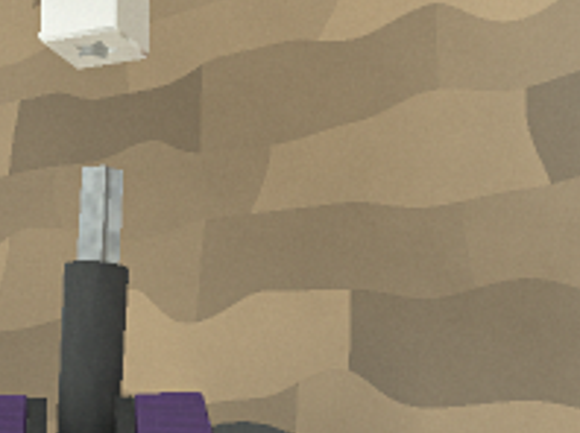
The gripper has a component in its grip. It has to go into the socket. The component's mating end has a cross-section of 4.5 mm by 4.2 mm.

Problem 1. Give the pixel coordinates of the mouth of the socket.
(95, 50)

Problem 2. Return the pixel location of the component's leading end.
(101, 169)

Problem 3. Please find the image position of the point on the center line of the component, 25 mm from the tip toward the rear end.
(88, 419)

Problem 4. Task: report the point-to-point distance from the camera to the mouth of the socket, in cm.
13.2 cm

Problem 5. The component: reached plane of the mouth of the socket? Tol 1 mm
no

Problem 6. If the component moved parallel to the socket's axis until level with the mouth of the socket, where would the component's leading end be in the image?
(102, 66)

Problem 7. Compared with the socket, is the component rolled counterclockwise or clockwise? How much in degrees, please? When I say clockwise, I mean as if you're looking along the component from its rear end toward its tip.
Can't tell exactly from this view: somewhere between 19° clockwise and 15° counterclockwise. A closer look or another angle would help.

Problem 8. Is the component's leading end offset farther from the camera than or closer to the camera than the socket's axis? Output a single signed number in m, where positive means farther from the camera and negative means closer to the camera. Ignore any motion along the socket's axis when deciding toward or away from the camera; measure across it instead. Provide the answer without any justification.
0.005

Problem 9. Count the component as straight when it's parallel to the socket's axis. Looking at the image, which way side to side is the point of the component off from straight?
Right

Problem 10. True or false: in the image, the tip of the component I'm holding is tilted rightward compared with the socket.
True

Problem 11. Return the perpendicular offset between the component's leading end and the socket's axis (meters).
0.005 m
